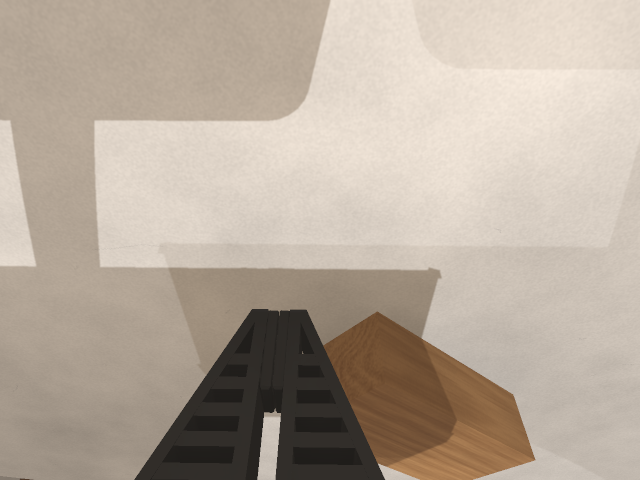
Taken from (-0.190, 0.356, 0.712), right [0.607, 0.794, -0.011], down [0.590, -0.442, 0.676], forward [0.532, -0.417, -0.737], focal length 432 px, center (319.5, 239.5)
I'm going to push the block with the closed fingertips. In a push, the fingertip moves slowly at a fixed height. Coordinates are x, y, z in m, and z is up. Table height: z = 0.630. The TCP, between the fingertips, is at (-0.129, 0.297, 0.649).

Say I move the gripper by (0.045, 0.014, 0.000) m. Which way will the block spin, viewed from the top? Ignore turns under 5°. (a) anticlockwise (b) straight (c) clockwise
c

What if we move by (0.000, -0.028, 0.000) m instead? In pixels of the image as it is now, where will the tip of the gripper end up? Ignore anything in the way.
(201, 361)

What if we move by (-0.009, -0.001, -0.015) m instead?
(258, 260)

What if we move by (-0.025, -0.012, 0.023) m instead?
(132, 382)
